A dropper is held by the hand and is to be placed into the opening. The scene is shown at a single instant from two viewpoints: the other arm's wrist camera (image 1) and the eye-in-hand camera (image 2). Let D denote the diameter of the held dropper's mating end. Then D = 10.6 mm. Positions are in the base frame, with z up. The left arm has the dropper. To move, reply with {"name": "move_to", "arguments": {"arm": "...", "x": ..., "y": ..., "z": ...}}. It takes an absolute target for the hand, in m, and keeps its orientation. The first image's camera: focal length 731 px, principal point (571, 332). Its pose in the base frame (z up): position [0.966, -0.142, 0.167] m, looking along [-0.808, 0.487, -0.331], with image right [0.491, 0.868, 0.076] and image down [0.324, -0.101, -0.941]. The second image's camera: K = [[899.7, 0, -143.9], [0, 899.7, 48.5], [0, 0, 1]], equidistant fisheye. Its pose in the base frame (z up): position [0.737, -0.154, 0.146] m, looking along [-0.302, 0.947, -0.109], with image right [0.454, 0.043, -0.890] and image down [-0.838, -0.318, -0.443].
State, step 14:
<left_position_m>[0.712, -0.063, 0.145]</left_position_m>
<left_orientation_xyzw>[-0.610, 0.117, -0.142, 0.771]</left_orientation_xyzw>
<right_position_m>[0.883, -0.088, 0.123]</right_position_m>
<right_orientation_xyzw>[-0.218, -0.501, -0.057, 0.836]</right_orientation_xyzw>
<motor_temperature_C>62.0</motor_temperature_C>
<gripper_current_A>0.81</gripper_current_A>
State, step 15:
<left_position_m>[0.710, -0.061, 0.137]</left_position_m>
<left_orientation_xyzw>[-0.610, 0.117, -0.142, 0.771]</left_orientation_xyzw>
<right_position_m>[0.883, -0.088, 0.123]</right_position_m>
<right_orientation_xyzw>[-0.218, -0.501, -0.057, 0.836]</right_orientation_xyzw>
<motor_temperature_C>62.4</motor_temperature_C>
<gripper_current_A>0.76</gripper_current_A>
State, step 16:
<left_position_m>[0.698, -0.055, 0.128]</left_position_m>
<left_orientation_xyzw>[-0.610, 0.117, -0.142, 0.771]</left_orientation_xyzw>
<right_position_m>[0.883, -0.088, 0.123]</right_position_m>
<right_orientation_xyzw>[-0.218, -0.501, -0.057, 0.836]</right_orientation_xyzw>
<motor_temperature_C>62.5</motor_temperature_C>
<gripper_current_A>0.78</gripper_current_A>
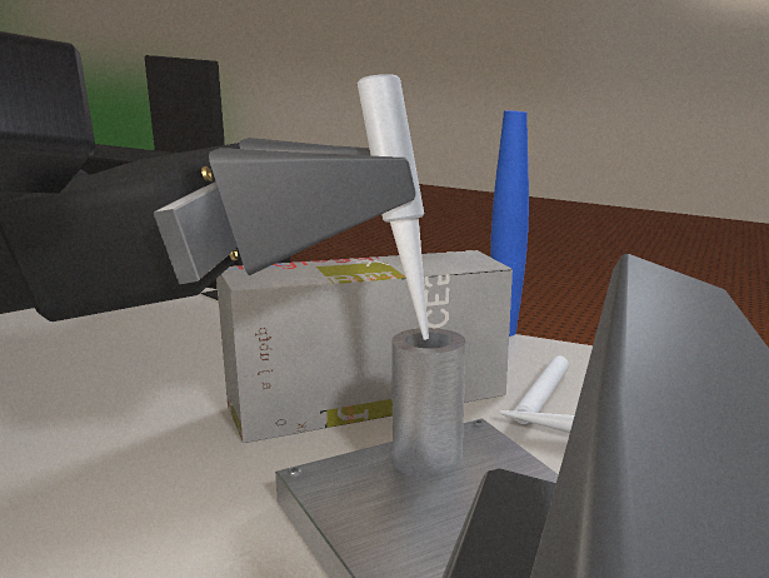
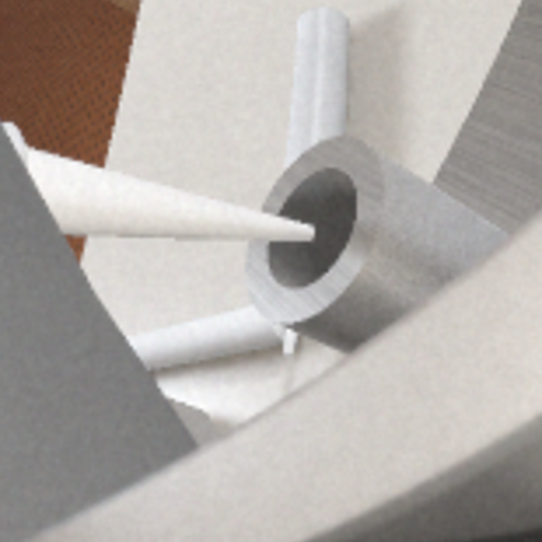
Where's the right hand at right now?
[0.883, -0.088, 0.123]
